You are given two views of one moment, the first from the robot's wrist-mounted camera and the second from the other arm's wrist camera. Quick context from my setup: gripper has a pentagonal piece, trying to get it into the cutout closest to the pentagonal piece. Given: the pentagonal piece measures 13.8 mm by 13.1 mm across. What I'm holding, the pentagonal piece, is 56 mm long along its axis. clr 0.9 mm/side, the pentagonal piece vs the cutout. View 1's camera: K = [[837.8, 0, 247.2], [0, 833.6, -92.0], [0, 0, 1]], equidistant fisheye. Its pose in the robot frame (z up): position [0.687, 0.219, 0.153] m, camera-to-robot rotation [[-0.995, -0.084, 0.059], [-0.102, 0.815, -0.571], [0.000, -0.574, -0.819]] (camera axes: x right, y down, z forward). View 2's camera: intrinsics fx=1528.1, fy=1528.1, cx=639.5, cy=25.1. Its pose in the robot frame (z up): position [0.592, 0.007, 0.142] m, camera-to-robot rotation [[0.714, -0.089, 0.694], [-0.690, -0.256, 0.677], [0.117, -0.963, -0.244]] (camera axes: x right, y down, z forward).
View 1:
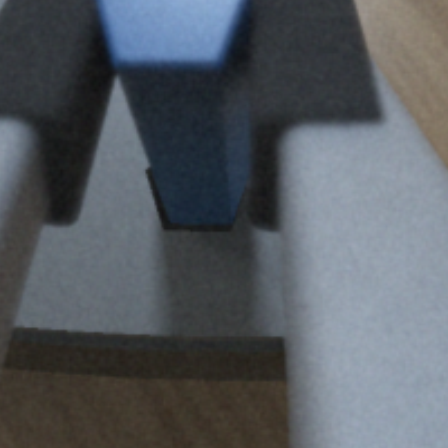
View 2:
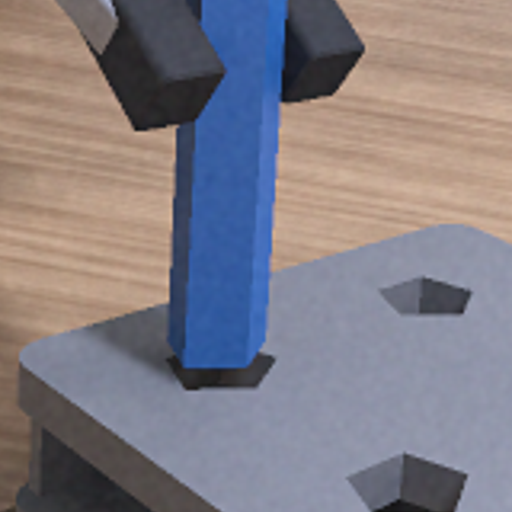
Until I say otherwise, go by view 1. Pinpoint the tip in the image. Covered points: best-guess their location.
(202, 185)
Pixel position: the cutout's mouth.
(198, 187)
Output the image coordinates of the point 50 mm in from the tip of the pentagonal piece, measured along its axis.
(174, 30)
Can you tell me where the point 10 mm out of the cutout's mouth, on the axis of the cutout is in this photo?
(194, 167)
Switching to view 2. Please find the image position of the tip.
(216, 350)
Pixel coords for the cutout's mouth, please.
(221, 366)
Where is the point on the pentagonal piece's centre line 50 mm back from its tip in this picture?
(234, 15)
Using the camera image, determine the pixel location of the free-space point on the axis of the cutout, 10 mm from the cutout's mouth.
(225, 302)
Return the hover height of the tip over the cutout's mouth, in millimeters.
3 mm
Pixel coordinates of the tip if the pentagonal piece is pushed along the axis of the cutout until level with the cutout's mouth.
(215, 366)
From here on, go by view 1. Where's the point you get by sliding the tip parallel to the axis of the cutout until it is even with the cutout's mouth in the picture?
(203, 190)
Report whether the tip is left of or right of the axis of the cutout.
Right
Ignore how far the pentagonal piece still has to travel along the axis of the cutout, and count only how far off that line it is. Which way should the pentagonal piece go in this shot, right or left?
It should go left.
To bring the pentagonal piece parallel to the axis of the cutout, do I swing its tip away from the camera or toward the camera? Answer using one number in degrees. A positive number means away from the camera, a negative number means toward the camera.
0
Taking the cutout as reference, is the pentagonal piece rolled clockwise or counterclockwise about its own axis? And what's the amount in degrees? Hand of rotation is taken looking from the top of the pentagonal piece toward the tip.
0°
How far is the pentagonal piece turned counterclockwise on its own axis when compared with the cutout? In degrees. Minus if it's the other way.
0
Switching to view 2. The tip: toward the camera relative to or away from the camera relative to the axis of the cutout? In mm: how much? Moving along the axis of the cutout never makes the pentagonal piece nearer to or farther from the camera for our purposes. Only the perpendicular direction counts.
0 mm
